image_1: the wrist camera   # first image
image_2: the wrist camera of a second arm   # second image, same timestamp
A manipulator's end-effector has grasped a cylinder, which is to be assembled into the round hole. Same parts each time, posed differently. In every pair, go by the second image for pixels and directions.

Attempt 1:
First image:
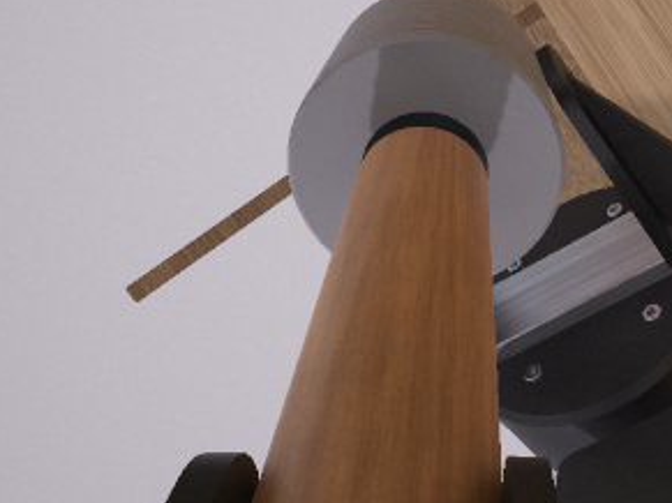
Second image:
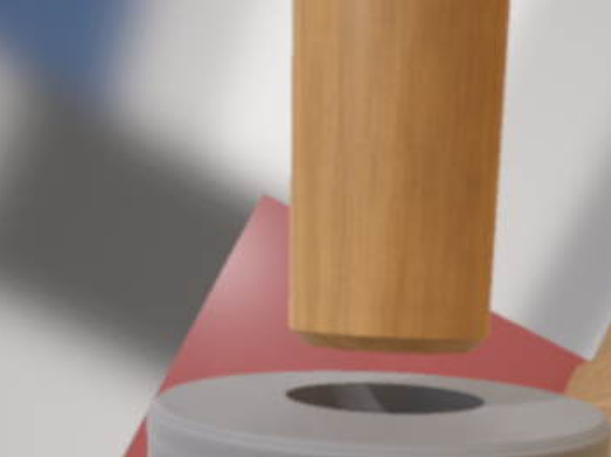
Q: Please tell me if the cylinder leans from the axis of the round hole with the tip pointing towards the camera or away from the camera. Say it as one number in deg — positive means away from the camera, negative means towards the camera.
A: 0

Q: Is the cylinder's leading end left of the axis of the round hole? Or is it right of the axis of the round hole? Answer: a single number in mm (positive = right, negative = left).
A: 0.1
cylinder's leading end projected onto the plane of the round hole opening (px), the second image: (387, 395)

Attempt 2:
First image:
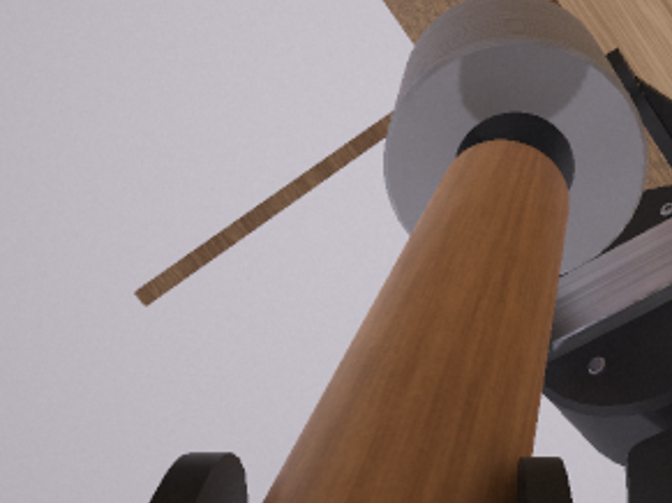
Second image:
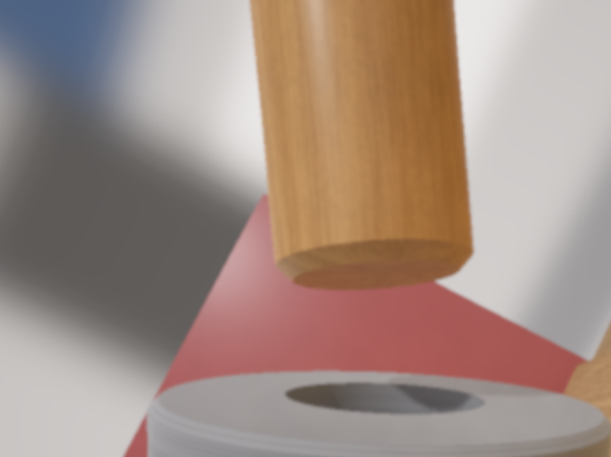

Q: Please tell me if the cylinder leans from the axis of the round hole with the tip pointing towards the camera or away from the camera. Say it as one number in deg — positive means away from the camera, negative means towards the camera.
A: -7

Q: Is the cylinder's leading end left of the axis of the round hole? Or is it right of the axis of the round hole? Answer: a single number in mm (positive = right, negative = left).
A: -1.6
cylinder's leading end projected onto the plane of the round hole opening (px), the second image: (373, 393)

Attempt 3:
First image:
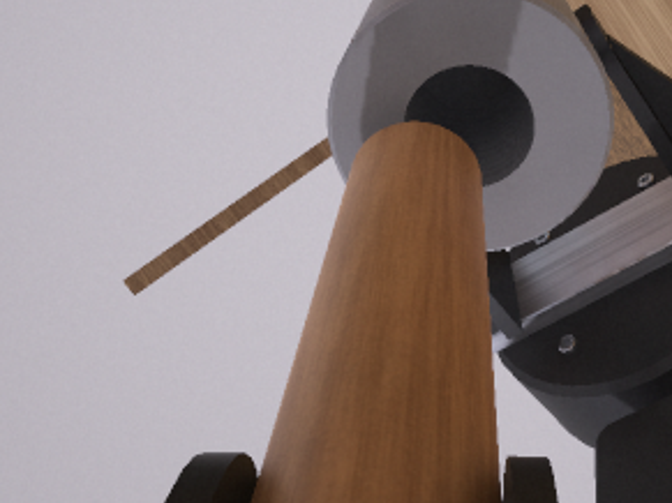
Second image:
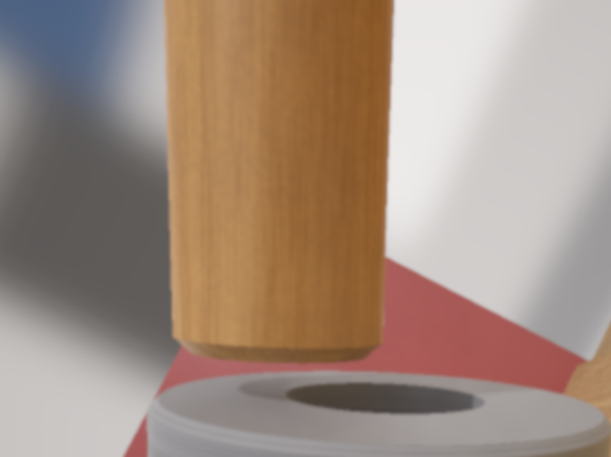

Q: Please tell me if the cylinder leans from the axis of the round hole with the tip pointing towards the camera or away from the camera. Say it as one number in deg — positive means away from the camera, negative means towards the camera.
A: 1

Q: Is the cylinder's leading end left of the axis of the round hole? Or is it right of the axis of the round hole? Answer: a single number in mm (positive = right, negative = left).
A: -12.4
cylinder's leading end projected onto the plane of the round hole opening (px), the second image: (281, 392)

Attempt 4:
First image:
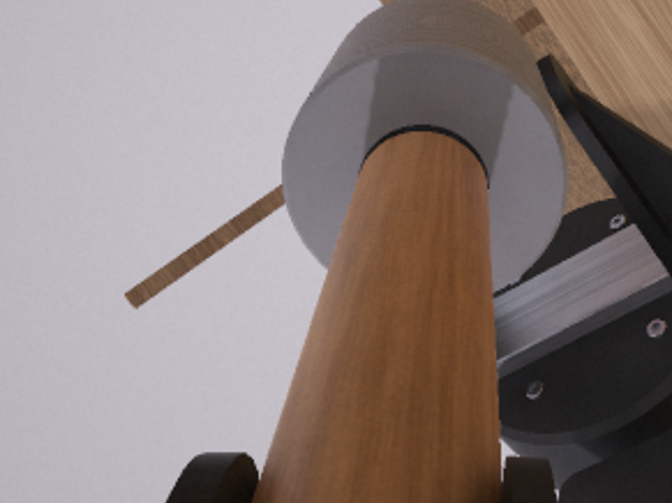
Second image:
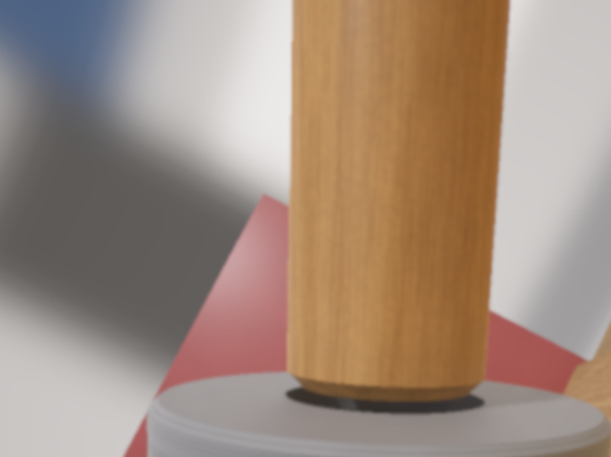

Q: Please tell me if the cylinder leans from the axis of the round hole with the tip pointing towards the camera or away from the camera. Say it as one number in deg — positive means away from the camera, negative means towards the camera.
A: 0

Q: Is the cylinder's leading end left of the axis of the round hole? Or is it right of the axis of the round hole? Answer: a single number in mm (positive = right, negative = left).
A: 0.0
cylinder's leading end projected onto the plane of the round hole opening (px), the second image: (386, 396)

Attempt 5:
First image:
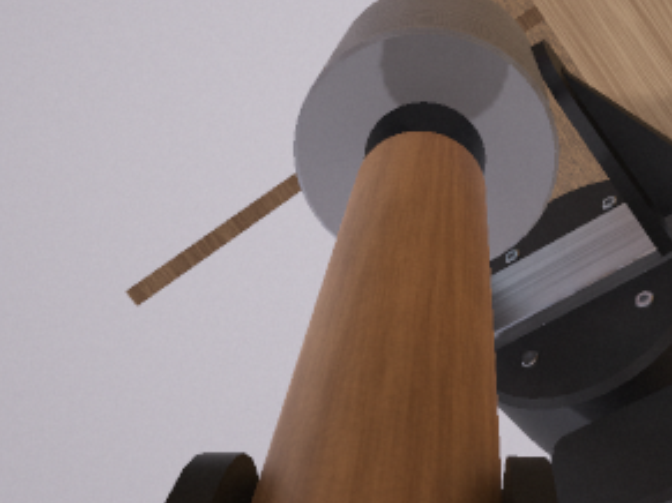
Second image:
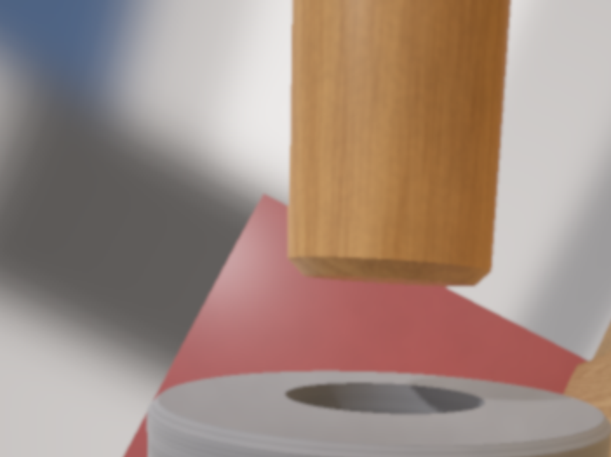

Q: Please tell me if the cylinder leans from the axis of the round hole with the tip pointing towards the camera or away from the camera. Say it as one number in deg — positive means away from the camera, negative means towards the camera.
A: 0

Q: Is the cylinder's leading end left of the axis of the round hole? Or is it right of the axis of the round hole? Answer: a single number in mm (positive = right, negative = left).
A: -0.1
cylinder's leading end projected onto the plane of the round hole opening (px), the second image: (385, 396)

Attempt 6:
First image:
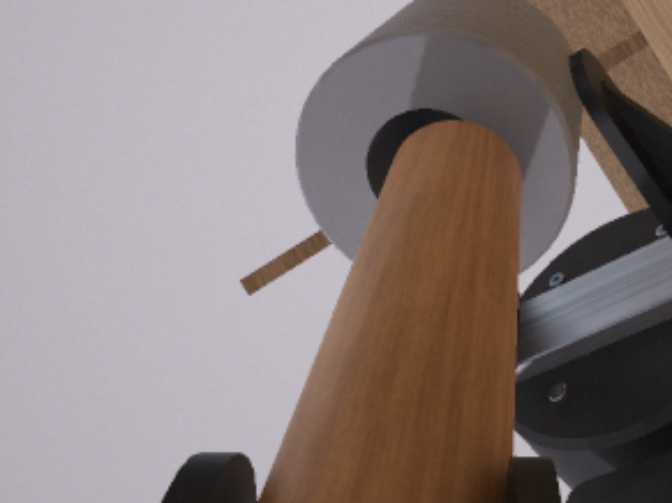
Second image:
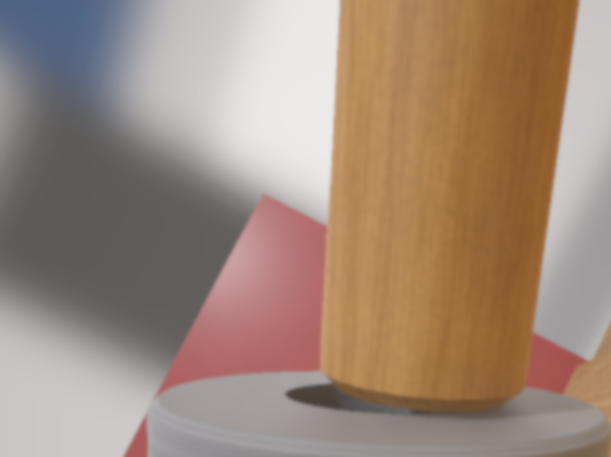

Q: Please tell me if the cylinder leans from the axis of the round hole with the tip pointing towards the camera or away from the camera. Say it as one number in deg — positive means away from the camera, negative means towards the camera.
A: 5

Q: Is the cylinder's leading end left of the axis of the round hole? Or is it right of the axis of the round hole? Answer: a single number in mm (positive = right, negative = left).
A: 4.1
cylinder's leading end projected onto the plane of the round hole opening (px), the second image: (421, 401)
